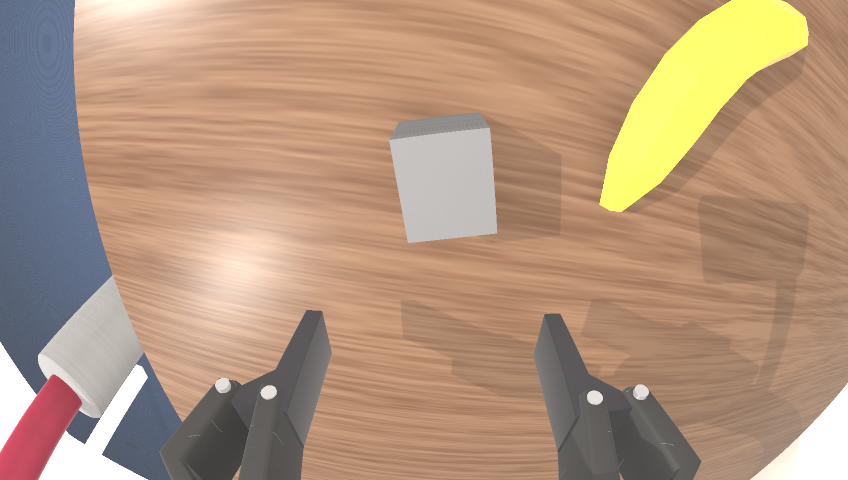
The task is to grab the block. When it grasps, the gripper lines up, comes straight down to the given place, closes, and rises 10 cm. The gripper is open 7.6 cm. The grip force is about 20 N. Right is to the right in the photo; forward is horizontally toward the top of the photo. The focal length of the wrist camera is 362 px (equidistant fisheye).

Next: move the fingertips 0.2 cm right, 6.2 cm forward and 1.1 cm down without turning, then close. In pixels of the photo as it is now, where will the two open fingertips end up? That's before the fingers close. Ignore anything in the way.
[316, 153] and [568, 156]

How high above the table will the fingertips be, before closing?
1.6 cm

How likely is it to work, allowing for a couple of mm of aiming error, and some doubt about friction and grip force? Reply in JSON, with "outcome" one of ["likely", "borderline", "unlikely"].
{"outcome": "likely"}
